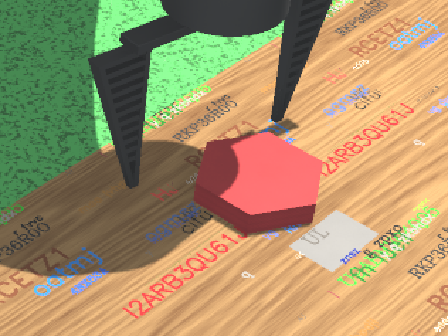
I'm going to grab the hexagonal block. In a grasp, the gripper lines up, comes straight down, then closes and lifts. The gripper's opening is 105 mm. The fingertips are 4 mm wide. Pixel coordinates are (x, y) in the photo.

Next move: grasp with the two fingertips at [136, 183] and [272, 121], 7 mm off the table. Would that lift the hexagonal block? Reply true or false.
false
